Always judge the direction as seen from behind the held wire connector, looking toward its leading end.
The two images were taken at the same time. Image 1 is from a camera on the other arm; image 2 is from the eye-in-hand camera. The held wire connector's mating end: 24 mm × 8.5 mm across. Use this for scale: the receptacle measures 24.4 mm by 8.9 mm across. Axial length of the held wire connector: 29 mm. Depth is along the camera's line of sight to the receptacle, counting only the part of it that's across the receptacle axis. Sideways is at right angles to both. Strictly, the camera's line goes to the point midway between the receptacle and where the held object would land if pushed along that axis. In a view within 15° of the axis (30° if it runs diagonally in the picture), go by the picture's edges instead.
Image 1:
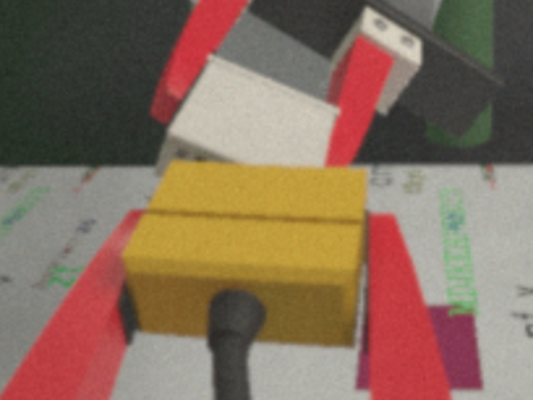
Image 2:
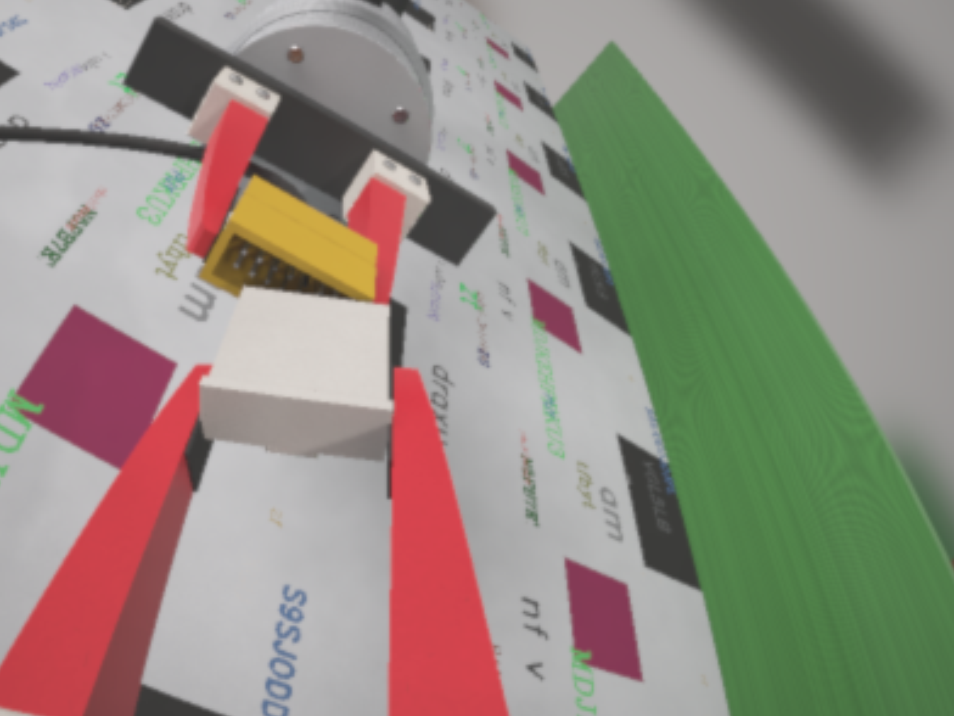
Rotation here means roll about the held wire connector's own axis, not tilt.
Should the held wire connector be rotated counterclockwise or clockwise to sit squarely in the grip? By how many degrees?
counterclockwise, 8°
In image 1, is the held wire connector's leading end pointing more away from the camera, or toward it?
toward
